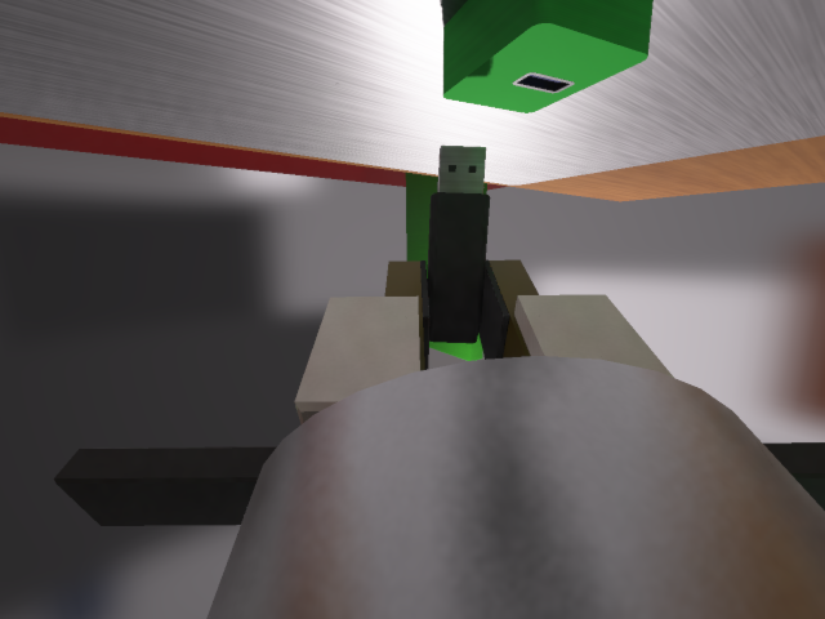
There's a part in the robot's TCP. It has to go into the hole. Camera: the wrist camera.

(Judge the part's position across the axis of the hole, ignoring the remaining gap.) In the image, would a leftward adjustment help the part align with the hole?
No
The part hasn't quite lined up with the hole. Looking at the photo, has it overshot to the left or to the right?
It has overshot to the left.
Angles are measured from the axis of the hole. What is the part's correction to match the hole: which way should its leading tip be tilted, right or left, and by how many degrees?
Left, 3 degrees
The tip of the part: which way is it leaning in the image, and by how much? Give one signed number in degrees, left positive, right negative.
-3°
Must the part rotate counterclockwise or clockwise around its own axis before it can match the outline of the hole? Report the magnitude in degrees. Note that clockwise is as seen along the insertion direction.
Clockwise, 25°
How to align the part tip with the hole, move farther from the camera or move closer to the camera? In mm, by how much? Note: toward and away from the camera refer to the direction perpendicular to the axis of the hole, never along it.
Closer, 3.6 mm
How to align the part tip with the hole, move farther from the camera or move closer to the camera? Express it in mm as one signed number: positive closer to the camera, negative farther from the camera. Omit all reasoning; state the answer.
3.6
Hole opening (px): (543, 83)
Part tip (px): (462, 148)
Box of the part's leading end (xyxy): [439, 144, 486, 150]
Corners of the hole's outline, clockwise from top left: (516, 83), (530, 74), (570, 83), (555, 91)
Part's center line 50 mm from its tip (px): (452, 330)
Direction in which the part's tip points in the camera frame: [0.03, -0.98, -0.19]
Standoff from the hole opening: 12.3 mm
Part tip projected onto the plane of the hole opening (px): (463, 97)
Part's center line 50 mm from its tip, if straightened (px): (459, 331)
